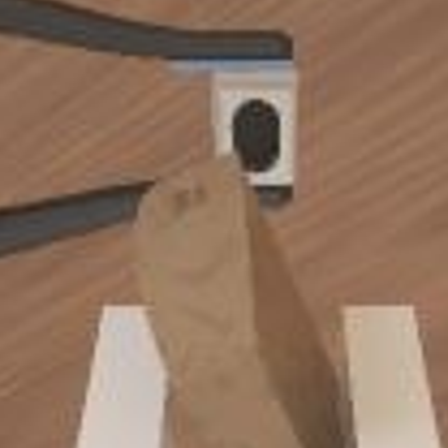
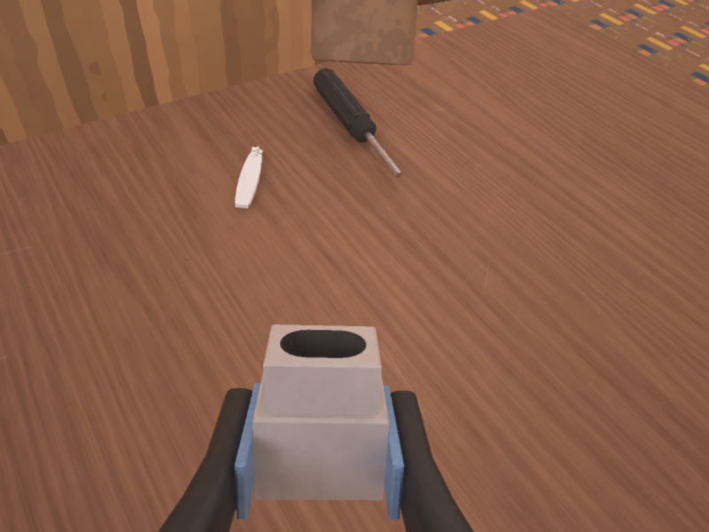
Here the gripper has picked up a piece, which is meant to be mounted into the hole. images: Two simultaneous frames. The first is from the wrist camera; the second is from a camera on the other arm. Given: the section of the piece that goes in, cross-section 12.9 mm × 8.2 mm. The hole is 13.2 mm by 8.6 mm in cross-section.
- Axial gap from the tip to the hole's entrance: 40.6 mm
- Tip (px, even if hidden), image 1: [235, 217]
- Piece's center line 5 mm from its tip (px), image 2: [364, 17]
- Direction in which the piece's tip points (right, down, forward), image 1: [-0.04, -0.35, 0.94]
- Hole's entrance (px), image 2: [323, 343]
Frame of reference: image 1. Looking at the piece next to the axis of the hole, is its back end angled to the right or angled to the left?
Right
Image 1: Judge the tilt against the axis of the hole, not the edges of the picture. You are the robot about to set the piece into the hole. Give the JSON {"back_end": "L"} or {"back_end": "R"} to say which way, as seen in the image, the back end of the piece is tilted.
{"back_end": "R"}
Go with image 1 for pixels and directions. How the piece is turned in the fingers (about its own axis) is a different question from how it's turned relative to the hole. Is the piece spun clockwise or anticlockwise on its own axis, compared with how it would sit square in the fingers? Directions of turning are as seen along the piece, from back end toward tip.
Anticlockwise
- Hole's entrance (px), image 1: [255, 136]
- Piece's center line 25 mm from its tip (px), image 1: [240, 269]
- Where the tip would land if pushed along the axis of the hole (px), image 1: [239, 158]
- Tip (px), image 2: [362, 62]
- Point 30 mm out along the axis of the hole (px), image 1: [255, 175]
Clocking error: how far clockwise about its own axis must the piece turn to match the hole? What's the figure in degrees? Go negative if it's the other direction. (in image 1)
23.3
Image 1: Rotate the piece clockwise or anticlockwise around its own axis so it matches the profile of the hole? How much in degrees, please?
23.3° clockwise
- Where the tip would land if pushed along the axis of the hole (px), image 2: [349, 353]
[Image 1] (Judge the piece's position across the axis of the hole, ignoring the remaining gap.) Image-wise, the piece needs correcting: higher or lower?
Higher
